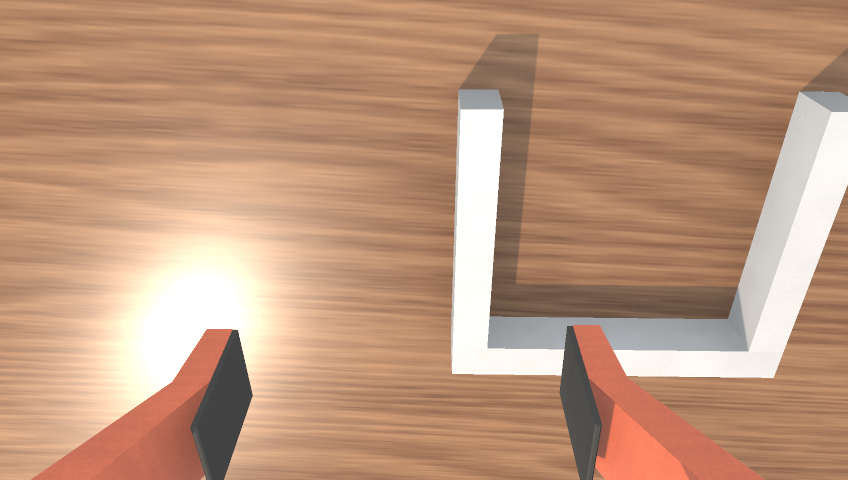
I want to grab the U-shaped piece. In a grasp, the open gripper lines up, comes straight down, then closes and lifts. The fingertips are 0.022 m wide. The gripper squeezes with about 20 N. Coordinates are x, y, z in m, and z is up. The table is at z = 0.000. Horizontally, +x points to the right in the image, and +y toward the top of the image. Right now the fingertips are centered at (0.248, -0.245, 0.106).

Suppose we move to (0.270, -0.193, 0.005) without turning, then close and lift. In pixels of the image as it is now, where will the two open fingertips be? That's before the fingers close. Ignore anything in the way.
(359, 54) and (591, 49)

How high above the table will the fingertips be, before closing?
0.005 m

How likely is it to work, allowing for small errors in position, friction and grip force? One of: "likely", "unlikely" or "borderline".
unlikely

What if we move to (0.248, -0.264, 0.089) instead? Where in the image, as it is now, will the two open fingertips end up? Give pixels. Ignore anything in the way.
(269, 373) and (545, 370)

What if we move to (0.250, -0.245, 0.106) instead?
(255, 363) and (572, 360)

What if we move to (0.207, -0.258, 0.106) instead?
(102, 398) and (403, 396)

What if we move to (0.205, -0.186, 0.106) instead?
(0, 148) and (385, 140)
